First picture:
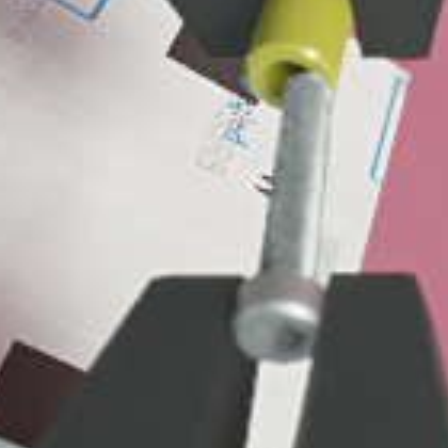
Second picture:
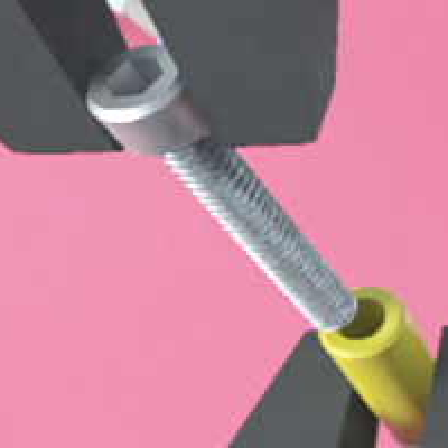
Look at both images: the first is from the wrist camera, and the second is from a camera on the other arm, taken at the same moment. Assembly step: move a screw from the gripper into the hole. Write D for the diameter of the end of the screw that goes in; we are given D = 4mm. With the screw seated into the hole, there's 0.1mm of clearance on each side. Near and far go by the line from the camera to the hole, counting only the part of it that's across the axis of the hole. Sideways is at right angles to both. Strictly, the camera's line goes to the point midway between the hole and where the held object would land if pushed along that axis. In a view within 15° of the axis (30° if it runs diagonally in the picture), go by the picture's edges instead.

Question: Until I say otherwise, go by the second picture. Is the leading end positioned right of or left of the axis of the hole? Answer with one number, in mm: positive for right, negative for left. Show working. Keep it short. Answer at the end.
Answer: Leading end at (335, 312), hole at (360, 319)
Gap along the axis ≈ 1.2 mm
Pushed straight in, it lands at (340, 319)
Its miss has a component of 17.4 px left
Scale that way ≈ 12.34 px/mm
Offset = 17.4 / 12.34 = 1.4 mm
Final answer: -1.4

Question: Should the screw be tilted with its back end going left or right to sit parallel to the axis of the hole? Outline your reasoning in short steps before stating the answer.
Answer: Leading end at (335, 312)
20 mm back along its center line: (197, 150)
If it were straight, that would be at (221, 147)
The difference has a component of 22.5 px left
At about 16.36 px/mm, that's 22.5 / 16.36 = 1.4 mm
Its back end leans asin(1.4 / 20) = 4° that way, so its leading end points right
Final answer: Right
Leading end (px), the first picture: (309, 91)
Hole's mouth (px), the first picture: (290, 82)
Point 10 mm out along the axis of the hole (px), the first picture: (268, 164)
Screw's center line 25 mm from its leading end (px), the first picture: (281, 322)
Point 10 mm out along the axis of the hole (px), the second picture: (315, 249)
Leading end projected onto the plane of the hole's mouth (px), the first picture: (312, 82)

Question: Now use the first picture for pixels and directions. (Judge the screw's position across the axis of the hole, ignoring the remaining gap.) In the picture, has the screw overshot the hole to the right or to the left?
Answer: It has overshot to the right.
